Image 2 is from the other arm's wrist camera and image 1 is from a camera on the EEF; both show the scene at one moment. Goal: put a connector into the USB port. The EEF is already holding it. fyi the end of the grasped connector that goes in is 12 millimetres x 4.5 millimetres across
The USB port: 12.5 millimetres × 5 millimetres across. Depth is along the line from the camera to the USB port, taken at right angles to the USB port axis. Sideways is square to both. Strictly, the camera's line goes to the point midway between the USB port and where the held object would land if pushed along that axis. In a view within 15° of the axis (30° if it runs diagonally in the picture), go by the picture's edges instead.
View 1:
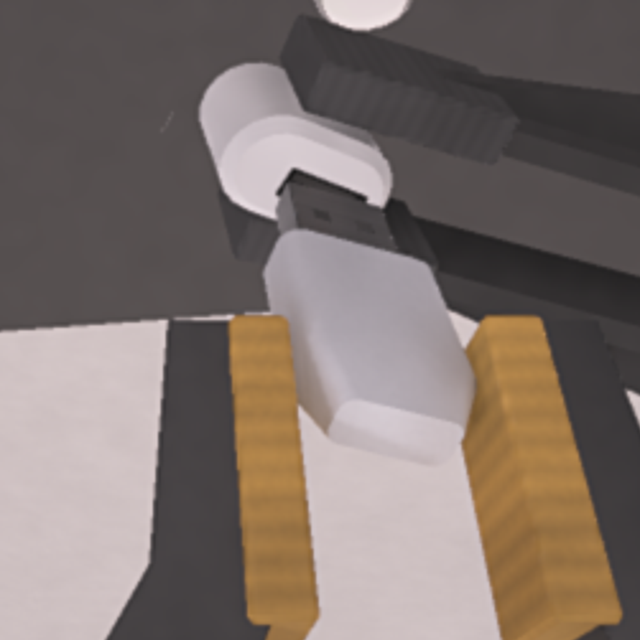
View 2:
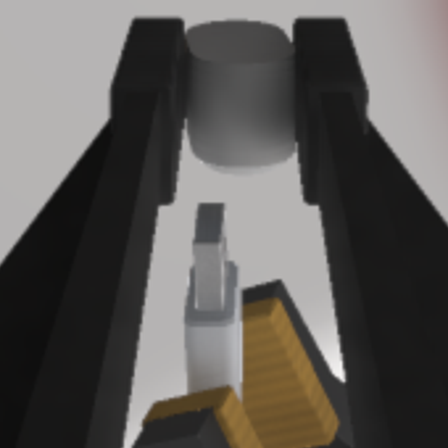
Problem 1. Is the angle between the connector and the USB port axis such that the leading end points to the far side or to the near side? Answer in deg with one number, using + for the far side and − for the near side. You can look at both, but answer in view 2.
-6
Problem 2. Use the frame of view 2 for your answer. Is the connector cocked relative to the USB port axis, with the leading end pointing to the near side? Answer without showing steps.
yes
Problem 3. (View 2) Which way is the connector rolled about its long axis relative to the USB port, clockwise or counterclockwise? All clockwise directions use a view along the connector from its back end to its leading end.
counterclockwise
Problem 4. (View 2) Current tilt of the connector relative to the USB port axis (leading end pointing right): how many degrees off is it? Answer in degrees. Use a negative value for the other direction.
-2
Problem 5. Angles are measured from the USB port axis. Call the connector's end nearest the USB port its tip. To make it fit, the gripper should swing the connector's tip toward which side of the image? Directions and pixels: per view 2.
Right
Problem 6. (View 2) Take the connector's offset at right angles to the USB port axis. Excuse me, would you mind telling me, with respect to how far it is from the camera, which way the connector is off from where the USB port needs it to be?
Too far from the camera
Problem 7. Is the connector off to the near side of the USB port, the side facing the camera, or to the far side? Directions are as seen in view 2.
far
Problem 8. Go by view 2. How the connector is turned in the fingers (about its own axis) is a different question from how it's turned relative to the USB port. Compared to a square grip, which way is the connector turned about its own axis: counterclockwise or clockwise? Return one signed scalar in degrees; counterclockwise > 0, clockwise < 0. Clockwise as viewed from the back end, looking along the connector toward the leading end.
-17
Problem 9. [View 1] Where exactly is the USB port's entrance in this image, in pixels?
[322, 196]
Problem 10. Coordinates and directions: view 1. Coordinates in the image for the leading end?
[327, 207]
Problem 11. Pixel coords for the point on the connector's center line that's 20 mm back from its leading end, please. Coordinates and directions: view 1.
[361, 321]
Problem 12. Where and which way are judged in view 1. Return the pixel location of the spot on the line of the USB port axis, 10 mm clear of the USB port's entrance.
[344, 241]
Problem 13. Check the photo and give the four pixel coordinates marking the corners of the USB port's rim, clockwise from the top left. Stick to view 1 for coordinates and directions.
[292, 166], [369, 196], [350, 224], [273, 195]
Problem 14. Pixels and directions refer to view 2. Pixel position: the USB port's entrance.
[248, 153]
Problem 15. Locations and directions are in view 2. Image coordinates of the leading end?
[209, 221]
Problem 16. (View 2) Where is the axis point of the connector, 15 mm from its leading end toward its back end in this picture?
[213, 306]
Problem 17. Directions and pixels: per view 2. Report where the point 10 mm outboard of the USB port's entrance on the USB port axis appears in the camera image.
[248, 217]
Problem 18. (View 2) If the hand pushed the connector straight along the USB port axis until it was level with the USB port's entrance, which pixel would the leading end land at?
[208, 139]
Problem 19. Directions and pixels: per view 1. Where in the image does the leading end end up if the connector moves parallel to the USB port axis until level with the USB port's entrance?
[298, 148]
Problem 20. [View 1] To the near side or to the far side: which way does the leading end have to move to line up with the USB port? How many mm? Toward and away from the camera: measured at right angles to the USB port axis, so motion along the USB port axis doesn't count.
8.7 mm to the far side
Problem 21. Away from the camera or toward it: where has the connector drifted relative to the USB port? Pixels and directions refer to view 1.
Toward it
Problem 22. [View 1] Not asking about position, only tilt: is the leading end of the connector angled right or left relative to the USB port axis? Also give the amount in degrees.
5° right
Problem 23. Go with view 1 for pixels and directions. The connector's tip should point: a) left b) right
a
